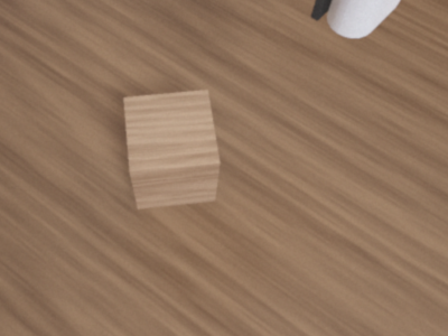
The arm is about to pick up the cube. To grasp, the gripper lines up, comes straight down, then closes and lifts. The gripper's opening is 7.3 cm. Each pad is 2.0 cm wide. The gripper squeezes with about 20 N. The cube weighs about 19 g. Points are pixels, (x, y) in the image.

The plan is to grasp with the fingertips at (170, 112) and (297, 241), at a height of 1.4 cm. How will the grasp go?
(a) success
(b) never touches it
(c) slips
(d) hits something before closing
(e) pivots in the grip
d
